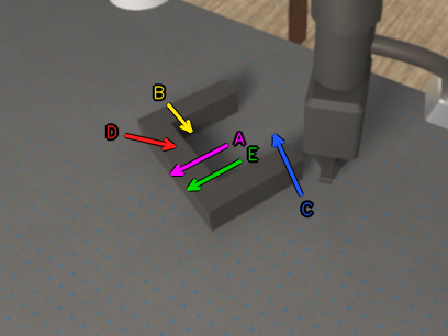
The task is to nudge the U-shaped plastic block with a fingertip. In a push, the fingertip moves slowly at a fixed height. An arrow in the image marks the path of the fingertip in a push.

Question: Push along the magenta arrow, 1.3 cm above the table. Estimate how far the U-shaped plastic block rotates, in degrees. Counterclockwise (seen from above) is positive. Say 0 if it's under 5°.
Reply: 0
